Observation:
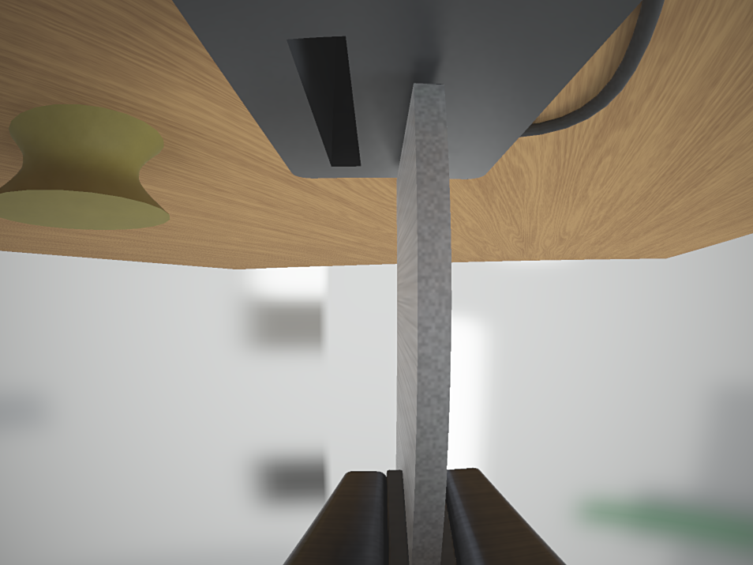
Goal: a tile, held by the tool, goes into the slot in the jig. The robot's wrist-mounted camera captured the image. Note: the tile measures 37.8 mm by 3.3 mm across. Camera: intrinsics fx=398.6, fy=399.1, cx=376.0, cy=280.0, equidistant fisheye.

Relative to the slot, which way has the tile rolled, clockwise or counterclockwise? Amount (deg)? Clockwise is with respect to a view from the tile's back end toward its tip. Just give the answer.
0°

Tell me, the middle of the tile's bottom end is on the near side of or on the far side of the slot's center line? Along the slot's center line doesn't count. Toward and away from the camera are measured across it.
Far side

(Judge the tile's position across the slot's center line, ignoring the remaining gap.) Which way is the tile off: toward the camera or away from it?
Away from the camera, 5 mm.

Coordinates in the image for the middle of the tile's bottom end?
(413, 145)

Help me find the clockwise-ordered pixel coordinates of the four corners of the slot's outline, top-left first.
(286, 39), (345, 36), (361, 166), (331, 166)

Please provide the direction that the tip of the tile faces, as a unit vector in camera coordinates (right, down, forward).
[0.00, -1.00, 0.03]

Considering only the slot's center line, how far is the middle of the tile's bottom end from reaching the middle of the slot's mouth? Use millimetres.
2 mm

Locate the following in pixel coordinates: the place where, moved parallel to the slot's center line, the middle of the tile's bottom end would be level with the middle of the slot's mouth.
(413, 136)
